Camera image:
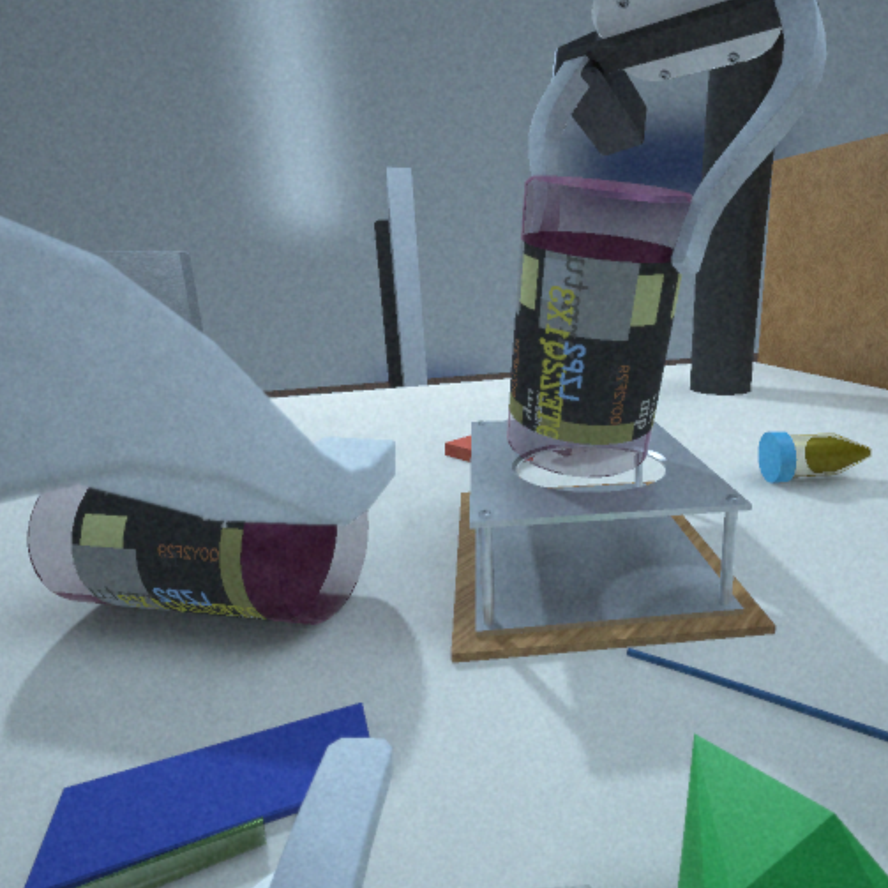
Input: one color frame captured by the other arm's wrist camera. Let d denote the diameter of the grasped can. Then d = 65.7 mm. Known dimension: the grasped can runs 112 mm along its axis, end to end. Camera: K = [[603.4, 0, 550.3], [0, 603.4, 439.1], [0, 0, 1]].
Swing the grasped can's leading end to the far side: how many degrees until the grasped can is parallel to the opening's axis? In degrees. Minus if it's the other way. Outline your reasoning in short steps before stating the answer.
If it were straight, the grasped can would be seen about 74° from end-on
It's seen about 63° from end-on
Its tail end leans 74 - 63 = 11° to the near side, so its leading end points to the far side
Final answer: -11
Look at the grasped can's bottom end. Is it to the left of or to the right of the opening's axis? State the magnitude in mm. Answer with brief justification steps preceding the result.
Leading end at [576, 443], opening at [590, 463]
Gap along the axis ≈ 8.3 mm
Pushed straight in, it lands at [576, 460]
Its miss has a component of 13.5 px left
Scale that way ≈ 2.15 px/mm
Offset = 13.5 / 2.15 = 6.3 mm
Final answer: 6.3 mm left
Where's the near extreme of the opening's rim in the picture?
[591, 490]
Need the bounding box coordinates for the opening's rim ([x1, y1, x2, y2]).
[516, 442, 665, 490]
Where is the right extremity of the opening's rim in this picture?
[665, 463]
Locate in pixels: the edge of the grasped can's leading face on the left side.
[511, 436]
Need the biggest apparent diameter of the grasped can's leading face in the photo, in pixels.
133
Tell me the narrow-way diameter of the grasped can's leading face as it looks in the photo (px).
60
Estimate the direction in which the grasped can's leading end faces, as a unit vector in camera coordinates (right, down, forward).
[-0.10, 0.89, 0.45]
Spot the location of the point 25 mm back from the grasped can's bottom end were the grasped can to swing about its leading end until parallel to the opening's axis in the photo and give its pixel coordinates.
[576, 390]
